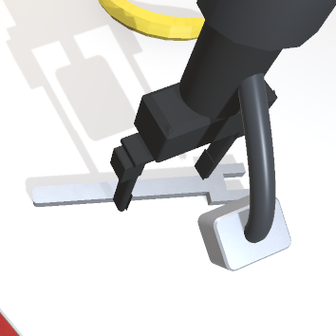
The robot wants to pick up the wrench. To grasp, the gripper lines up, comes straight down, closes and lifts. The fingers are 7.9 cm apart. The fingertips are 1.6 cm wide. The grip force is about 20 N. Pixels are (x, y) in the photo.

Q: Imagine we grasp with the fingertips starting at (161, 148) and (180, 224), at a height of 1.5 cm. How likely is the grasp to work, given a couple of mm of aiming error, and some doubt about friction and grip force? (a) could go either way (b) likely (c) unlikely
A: c
